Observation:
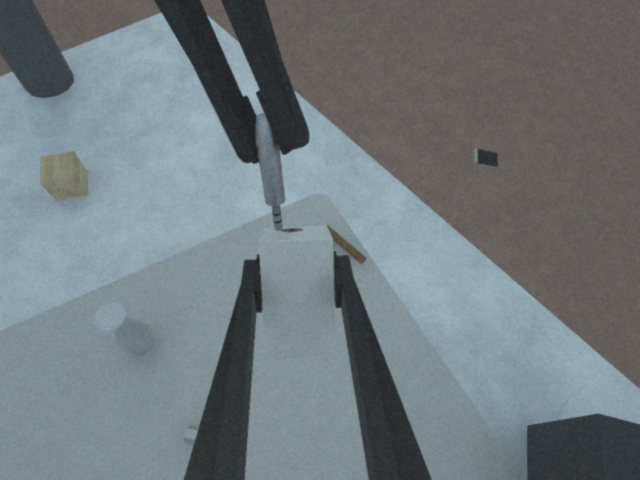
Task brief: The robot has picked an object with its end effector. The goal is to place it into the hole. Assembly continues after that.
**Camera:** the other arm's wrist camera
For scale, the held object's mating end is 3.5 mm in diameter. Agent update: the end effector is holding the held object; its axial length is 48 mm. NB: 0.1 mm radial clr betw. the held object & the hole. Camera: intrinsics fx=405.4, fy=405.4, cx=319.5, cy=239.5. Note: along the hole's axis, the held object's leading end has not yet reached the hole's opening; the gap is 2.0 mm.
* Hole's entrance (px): [291, 230]
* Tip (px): [278, 229]
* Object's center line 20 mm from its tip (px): [273, 187]
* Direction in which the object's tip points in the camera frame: [0.04, 0.79, 0.61]
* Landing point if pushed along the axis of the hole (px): [279, 233]
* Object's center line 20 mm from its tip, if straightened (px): [276, 180]
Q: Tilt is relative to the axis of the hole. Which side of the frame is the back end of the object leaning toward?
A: Left
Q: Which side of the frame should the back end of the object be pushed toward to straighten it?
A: Right
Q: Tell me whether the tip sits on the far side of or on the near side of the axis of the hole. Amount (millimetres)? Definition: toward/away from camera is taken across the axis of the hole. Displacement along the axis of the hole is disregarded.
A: Hard to tell from this view: somewhere between 13 mm to the near side and 2 mm to the near side. I'd look again from closer, or from another side.
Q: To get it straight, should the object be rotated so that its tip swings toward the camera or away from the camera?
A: Toward the camera
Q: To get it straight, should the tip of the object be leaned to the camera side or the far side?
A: Lean it 25° to the camera side.
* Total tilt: 26°
